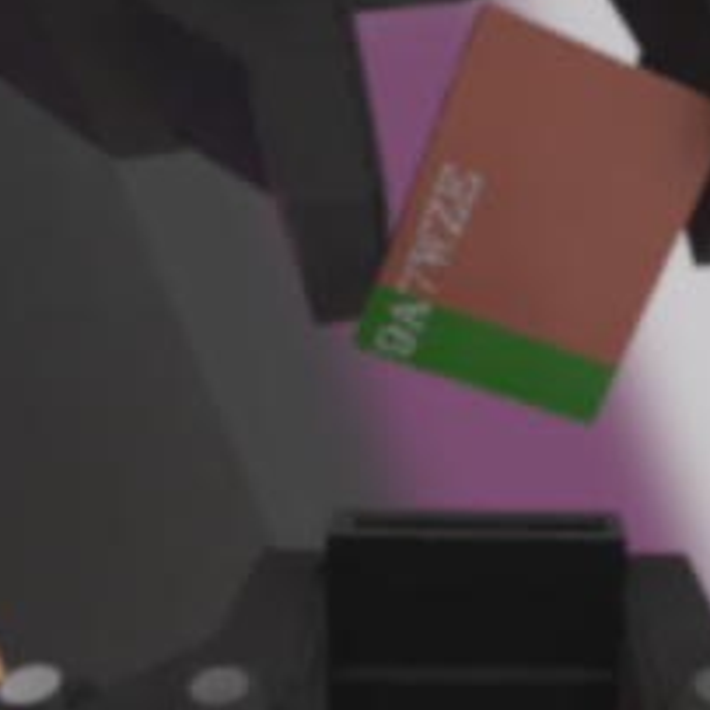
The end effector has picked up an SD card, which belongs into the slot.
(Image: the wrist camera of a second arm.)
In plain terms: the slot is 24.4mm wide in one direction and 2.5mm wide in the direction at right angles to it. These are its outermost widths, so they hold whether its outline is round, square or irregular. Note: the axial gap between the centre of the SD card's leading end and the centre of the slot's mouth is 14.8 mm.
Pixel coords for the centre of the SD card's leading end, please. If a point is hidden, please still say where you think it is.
(474, 384)
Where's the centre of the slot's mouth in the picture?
(477, 522)
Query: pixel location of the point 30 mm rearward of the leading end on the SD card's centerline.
(604, 78)
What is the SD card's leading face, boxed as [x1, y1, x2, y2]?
[351, 340, 591, 426]
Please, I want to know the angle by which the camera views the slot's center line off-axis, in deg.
68 degrees
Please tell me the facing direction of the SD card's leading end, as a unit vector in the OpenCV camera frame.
[-0.39, 0.88, 0.27]
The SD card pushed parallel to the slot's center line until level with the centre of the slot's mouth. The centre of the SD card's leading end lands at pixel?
(471, 532)
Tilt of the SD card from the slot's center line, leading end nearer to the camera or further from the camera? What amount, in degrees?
further, 3 degrees
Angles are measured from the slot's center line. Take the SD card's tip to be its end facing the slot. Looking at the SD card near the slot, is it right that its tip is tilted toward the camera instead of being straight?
No
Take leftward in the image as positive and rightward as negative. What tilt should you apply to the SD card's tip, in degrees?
-21°
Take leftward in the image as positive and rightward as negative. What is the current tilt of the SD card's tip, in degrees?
21°
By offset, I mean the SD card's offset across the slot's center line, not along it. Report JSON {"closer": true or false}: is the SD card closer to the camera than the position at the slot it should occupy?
{"closer": true}
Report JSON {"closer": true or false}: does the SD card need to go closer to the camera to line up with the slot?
{"closer": false}
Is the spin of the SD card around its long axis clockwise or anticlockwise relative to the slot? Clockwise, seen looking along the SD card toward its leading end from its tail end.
anticlockwise
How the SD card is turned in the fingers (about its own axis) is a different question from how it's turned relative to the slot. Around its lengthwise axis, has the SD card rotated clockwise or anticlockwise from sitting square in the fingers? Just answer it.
clockwise
